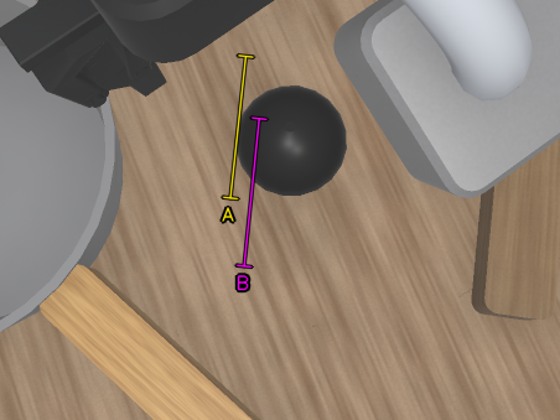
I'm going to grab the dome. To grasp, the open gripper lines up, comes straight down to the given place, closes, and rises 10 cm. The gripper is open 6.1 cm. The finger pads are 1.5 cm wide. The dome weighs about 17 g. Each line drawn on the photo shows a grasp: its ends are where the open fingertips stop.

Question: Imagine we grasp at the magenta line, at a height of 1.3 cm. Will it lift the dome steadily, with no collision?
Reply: No.
